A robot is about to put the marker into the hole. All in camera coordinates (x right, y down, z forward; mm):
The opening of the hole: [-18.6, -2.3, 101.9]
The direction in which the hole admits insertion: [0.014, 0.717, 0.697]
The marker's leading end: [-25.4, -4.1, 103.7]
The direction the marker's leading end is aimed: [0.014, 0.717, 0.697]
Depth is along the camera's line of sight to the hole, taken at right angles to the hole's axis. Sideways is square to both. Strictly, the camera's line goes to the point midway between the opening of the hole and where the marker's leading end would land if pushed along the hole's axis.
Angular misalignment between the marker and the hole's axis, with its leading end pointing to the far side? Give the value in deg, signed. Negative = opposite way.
0
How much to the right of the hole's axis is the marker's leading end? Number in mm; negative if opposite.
-5.7
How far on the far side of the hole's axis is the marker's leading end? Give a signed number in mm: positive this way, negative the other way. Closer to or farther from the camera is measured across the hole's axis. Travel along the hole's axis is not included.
4.5
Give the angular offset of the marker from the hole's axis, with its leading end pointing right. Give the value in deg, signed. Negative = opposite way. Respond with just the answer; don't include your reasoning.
0
